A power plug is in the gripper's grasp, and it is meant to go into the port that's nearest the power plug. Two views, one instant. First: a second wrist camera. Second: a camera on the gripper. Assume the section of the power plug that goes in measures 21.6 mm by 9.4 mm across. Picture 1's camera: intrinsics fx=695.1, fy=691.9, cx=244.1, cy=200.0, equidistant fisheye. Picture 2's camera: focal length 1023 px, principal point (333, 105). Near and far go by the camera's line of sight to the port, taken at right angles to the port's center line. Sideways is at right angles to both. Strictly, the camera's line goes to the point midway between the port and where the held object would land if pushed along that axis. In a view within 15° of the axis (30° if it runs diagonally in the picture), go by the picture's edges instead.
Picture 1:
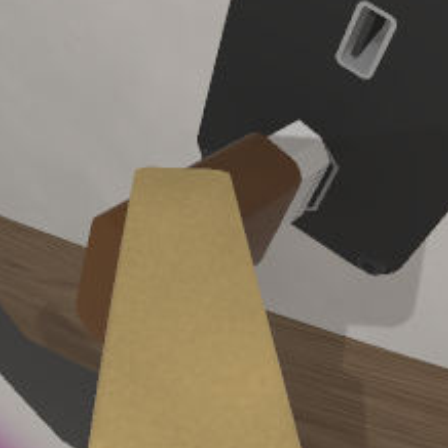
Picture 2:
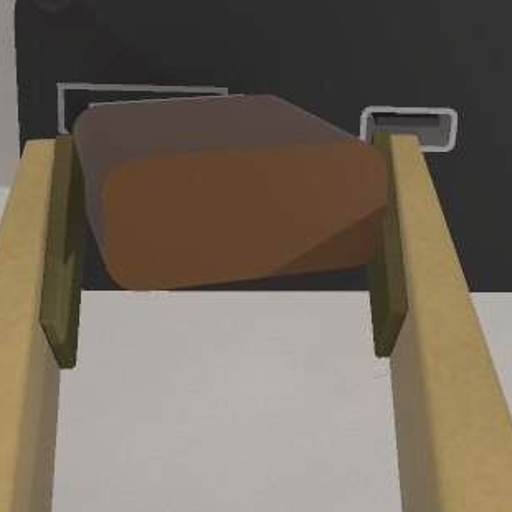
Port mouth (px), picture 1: (302, 174)
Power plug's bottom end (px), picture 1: (298, 174)
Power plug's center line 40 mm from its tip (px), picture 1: (149, 269)
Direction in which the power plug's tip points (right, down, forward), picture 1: [0.64, -0.40, 0.65]
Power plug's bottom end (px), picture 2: (169, 131)
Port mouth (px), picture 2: (143, 123)
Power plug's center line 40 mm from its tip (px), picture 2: (232, 195)
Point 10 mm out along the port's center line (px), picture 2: (138, 150)
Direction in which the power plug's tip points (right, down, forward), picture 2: [-0.32, -0.14, 0.94]
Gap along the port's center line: 0.33 cm
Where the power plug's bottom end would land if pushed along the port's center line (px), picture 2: (170, 122)
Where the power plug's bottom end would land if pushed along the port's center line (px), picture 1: (306, 163)
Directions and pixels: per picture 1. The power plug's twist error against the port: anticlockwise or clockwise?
The twist error is anticlockwise.
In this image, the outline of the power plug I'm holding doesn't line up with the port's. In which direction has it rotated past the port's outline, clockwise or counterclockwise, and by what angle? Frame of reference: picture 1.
Counterclockwise, 2°.
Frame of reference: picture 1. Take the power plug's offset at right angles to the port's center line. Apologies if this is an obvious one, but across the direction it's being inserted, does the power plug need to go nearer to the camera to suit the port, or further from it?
further
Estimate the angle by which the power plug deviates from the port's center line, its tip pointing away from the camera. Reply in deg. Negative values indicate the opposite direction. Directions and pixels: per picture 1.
+11
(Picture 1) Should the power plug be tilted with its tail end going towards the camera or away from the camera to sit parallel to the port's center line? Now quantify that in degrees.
Away, 11°
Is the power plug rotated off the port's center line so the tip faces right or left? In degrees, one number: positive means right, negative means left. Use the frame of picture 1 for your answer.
+13
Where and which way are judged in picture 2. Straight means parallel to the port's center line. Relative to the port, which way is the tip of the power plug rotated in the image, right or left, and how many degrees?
Left, 10 degrees
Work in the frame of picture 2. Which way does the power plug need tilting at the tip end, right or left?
Right
